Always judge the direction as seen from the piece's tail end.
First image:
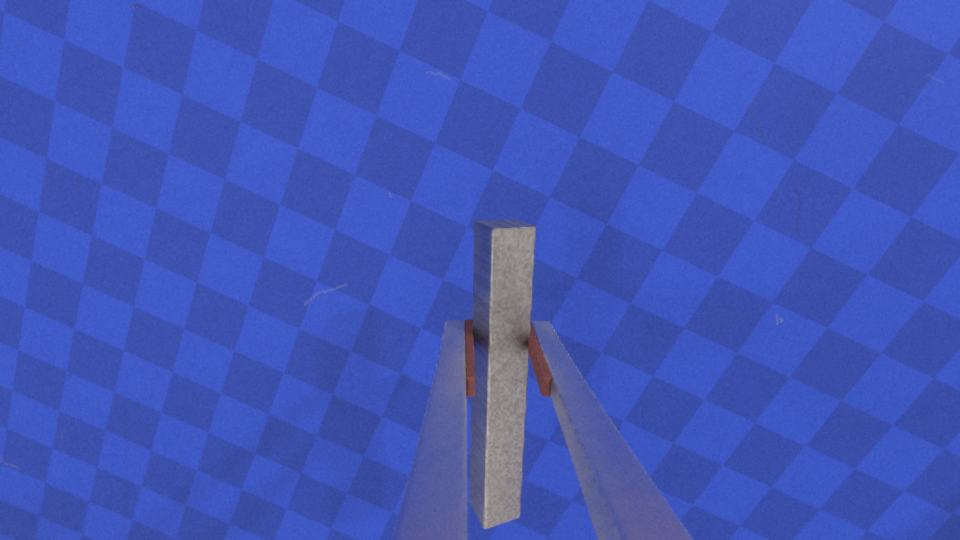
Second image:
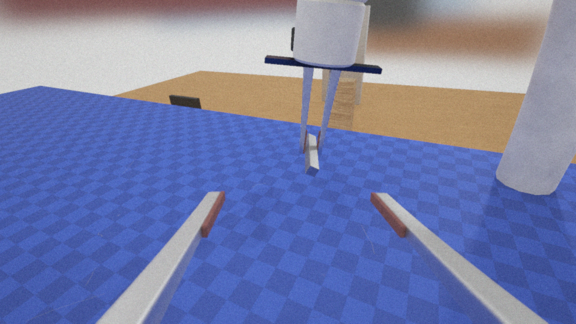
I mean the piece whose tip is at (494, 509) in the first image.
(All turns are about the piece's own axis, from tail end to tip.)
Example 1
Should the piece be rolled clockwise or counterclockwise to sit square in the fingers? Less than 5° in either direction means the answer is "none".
Clockwise
